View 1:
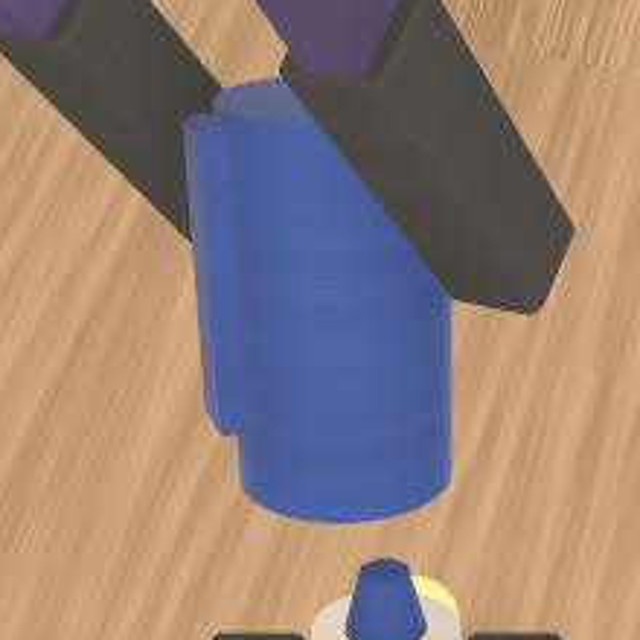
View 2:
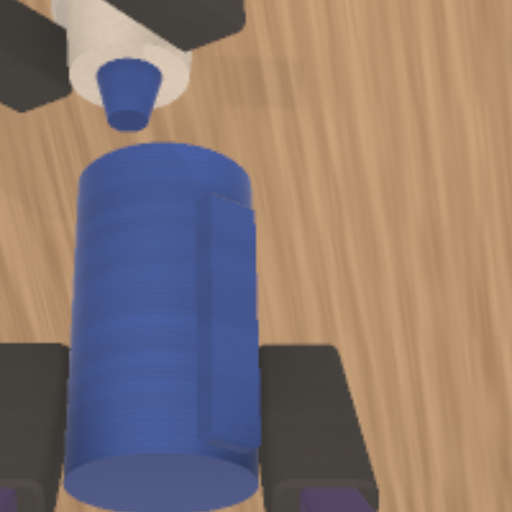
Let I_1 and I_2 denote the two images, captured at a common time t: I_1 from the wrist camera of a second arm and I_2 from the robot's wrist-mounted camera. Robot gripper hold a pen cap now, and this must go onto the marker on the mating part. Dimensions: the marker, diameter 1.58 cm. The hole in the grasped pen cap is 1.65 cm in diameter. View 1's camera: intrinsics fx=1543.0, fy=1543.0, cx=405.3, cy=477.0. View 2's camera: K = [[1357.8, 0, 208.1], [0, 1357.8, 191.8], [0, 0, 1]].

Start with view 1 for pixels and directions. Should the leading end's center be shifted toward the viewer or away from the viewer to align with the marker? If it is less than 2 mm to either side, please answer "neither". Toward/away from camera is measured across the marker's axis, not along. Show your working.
View 1: leading end at x=346, y=475, marker at x=384, y=571
View 2: leading end at x=164, y=187, marker at x=128, y=121
Let g be the gap along the axis, d the offset away from view 1's camera, and s the offset to the right in view 1
s ≈ -3.2 mm
In view 1 it looks 8.9 mm out along the axis: 0.87 g + 0.49 d + 0.01 s = 8.9
In view 2 it looks 4.4 mm across the axis (right is positive): 0.62 d - 0.78 s = 4.4
Solving: g = 8.5 mm, d = 3.1 mm
=> toward
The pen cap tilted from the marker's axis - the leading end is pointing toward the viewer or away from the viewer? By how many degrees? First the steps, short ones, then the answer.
If it were straight, the pen cap would be seen about 64° from end-on
It's seen about 64° from end-on
Its tail end leans 64 - 64 = 0°
=> 0°
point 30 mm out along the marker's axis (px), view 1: x=376, y=260
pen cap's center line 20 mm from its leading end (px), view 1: x=338, y=267
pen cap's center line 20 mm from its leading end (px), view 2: x=163, y=350
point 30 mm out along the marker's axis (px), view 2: x=121, y=361
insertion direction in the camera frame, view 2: [-0.01, -0.86, 0.51]
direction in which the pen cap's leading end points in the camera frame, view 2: [-0.01, -0.86, 0.51]
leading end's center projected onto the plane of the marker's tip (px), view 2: x=165, y=123
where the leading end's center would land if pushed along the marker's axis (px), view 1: x=349, y=556
